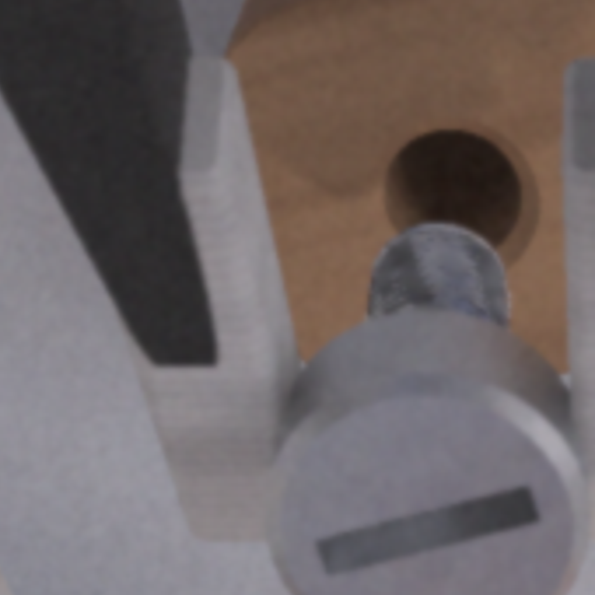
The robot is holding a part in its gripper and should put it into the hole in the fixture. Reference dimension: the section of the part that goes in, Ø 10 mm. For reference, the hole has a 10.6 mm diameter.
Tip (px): [439, 287]
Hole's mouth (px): [451, 203]
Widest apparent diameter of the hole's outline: 141 px
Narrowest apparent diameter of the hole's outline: 131 px
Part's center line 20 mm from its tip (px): [433, 408]
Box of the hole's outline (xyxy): [381, 136, 521, 268]
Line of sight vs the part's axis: 22.1°
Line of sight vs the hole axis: 23.0°
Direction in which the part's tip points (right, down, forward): [-0.04, -0.56, 0.83]
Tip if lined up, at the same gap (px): [439, 287]
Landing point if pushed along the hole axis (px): [451, 203]

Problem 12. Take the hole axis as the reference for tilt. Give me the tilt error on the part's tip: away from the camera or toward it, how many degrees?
Away from the camera, 2.8°

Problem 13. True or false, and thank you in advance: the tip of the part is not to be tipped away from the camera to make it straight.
True

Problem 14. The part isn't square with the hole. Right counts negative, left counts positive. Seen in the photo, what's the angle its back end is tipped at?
-2.1°

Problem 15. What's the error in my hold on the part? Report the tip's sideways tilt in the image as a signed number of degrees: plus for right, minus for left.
-2.1°
